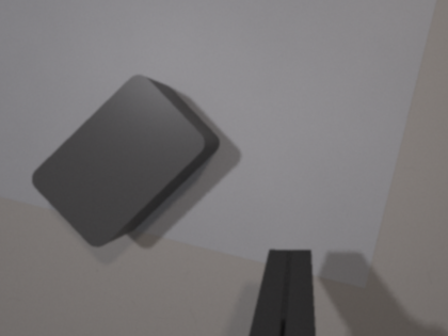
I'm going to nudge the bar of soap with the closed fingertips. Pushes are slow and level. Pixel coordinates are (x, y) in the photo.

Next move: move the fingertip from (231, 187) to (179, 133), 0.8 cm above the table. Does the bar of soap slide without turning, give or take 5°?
No
